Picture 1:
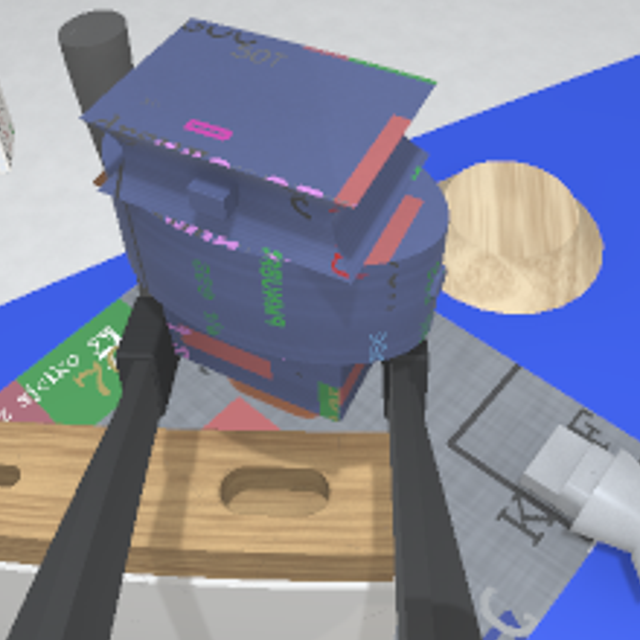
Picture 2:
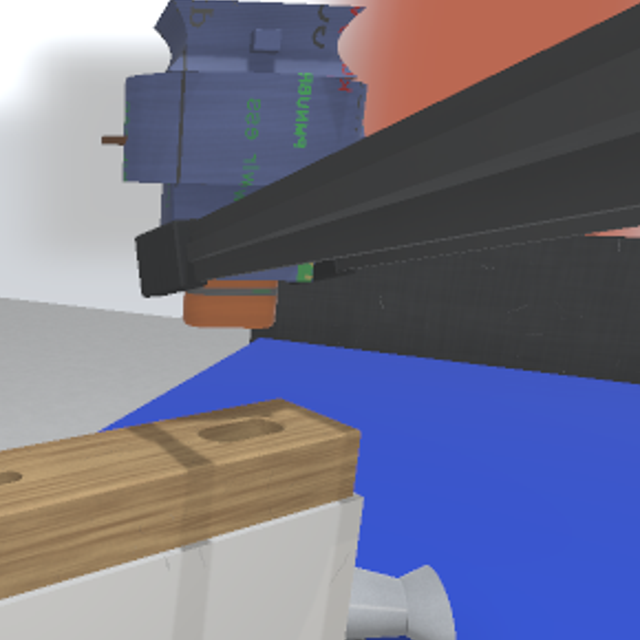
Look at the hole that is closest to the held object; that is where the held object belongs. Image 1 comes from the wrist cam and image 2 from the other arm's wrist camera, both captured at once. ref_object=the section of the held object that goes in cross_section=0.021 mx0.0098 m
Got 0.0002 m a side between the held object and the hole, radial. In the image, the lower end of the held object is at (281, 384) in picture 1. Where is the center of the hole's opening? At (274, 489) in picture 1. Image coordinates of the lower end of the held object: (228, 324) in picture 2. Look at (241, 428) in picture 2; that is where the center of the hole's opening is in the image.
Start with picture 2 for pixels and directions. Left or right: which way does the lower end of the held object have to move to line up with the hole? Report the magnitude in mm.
right, 4 mm

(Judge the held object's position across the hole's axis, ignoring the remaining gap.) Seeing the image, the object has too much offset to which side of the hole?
The left

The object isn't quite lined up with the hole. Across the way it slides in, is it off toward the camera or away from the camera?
away

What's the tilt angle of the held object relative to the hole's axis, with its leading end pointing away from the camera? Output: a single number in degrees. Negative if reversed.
-0.9

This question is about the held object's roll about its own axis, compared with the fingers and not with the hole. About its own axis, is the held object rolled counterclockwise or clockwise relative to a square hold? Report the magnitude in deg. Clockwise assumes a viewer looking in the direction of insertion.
clockwise, 24.5°

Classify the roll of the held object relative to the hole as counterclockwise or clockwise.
clockwise

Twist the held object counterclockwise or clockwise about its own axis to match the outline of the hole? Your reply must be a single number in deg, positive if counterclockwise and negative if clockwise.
24.5

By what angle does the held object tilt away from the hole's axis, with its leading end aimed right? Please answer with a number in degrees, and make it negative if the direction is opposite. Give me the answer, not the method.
-1.0
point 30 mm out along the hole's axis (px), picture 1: (259, 408)
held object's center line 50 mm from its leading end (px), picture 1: (264, 171)
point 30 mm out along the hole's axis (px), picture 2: (250, 294)
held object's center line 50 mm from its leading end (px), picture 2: (246, 83)
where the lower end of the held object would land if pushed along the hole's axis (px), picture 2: (222, 413)
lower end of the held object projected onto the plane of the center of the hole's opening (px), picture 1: (289, 444)
